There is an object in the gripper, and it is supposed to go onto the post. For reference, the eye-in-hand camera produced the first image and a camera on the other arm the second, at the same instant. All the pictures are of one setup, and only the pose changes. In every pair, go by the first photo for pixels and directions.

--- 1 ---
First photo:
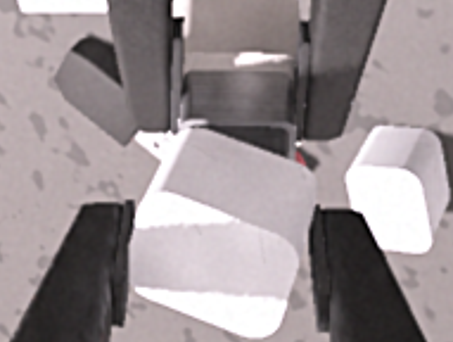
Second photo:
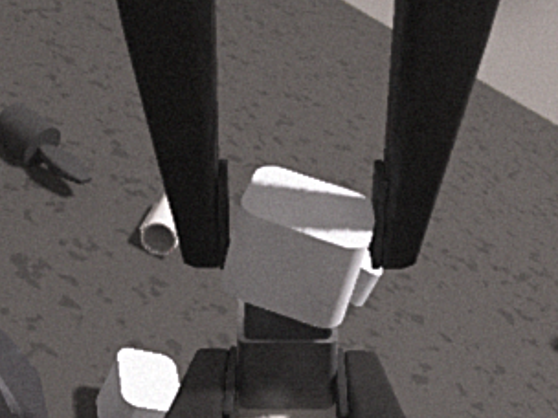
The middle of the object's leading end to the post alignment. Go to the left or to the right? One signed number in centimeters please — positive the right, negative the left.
0.0
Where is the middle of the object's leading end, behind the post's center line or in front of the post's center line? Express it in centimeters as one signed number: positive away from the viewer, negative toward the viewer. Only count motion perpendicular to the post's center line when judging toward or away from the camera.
0.2
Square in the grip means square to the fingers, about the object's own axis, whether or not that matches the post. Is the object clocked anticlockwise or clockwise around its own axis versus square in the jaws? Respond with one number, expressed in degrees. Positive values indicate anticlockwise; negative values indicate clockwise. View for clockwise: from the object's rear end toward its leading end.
-14
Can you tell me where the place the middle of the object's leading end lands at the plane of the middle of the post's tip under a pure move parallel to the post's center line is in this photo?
[237, 169]
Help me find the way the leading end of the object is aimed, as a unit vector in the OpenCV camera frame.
[0.25, -0.33, 0.91]

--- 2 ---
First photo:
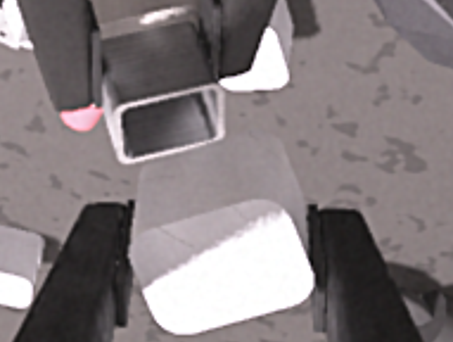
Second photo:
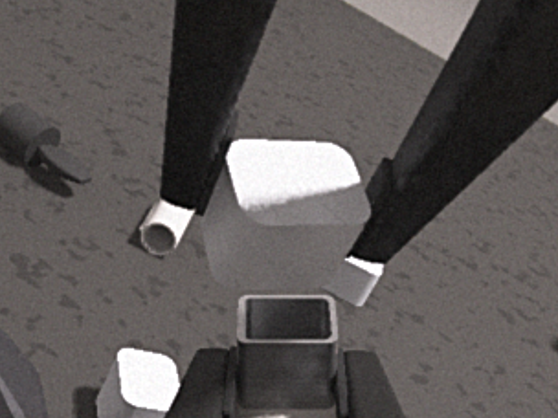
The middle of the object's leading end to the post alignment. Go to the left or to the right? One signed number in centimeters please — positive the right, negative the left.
-0.4
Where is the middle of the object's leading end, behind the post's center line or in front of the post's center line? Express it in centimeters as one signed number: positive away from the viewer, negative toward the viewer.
0.1
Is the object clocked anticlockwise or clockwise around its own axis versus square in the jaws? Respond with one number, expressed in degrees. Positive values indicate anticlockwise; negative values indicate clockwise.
21
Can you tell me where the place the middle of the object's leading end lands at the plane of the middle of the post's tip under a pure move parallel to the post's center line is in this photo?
[193, 120]
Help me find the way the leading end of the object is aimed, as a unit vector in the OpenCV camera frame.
[0.03, -0.34, 0.94]

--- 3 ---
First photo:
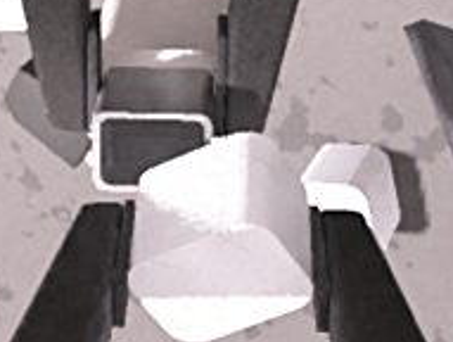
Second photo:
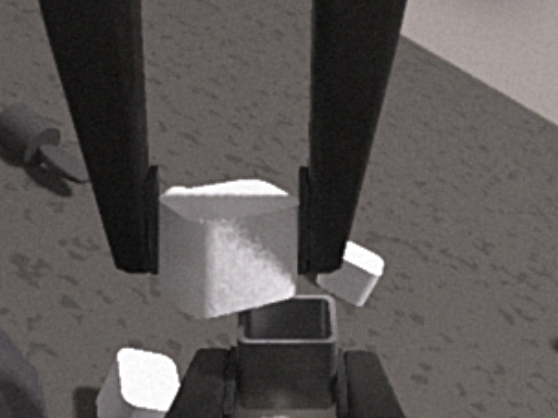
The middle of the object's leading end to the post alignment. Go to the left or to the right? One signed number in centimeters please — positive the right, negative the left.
-1.1
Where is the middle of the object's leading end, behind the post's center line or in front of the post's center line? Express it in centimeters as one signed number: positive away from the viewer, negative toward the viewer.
0.3
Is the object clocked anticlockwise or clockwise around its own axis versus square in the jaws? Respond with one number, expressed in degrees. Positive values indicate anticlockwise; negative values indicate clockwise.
32
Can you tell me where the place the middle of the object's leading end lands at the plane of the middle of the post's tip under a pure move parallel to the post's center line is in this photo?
[224, 179]
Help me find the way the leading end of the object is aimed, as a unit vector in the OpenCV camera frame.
[0.06, -0.52, 0.85]

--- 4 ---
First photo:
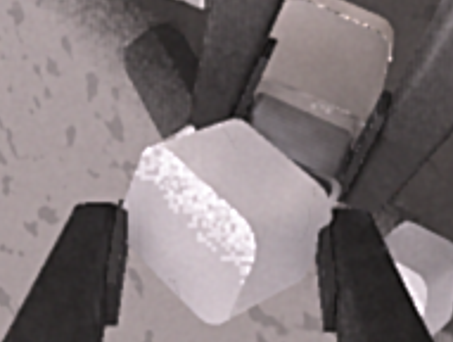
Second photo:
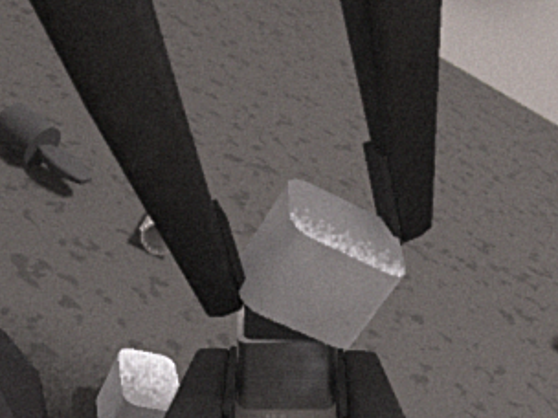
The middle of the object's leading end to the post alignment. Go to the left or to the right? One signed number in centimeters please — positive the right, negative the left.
0.1
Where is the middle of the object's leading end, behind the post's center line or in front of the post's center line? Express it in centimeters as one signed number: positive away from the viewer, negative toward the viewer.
-0.1
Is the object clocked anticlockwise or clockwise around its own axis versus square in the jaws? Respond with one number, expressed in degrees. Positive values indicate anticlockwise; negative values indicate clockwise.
-24
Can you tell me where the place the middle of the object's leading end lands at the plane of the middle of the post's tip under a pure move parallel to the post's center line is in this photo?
[269, 181]
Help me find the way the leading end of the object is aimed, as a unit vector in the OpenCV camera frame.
[0.66, -0.07, 0.74]
